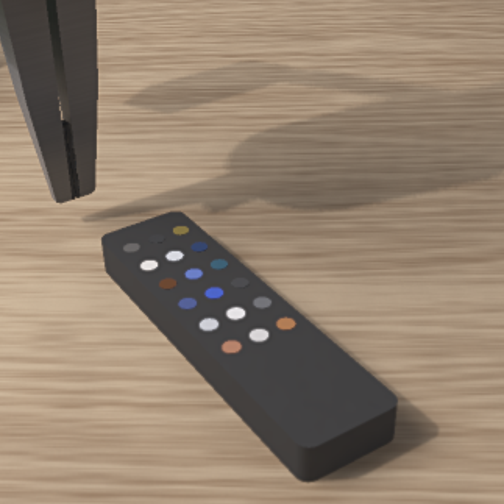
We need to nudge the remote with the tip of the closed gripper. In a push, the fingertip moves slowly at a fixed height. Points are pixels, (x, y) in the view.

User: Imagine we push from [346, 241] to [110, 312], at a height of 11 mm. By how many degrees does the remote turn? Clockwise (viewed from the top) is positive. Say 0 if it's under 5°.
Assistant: -43
